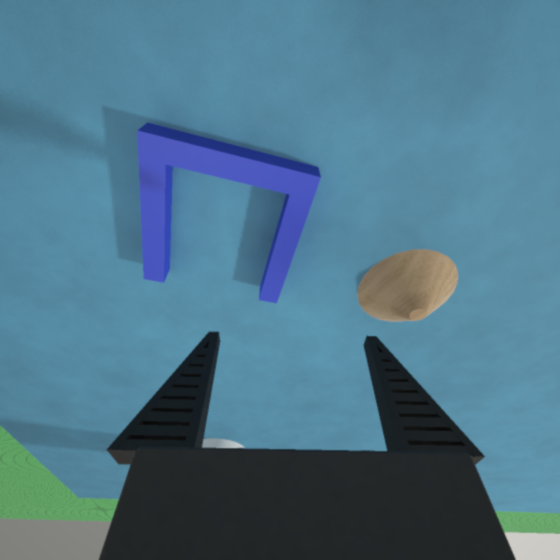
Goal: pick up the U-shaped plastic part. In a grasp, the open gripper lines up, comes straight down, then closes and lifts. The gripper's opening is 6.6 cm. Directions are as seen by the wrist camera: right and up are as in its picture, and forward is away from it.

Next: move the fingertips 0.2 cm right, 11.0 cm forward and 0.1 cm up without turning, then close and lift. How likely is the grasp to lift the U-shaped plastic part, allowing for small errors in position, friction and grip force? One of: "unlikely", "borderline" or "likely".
unlikely
